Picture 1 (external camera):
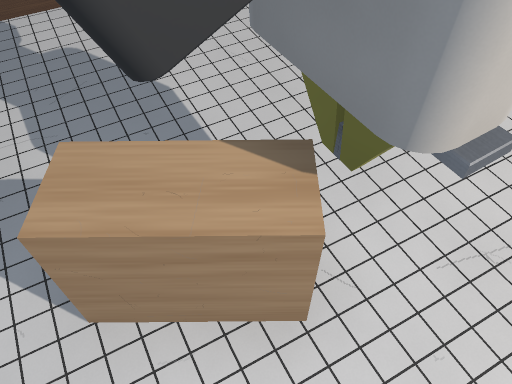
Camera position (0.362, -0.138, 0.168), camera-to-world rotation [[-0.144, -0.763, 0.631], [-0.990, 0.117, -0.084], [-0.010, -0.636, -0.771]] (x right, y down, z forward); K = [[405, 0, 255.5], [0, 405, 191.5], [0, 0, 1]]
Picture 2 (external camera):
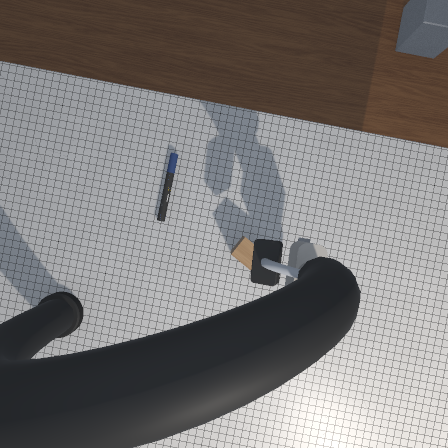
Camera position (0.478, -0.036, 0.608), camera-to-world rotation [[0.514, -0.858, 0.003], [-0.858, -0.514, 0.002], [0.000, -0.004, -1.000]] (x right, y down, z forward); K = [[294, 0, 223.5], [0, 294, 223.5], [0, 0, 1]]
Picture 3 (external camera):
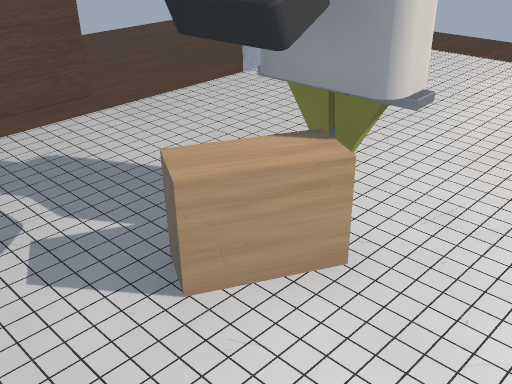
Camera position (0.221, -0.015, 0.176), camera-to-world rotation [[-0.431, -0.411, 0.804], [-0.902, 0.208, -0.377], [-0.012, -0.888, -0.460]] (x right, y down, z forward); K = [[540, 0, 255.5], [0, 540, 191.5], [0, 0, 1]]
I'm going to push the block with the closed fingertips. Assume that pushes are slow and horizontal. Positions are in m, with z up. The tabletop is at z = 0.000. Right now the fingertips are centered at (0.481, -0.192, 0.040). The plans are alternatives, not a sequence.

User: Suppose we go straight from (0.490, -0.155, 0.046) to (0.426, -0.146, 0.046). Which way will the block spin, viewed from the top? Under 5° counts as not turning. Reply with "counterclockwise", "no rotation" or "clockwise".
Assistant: clockwise

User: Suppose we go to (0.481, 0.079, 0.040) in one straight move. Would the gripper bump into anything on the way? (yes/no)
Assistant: yes

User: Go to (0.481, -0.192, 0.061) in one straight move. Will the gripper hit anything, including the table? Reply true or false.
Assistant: false

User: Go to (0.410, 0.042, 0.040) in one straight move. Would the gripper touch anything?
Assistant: Yes.
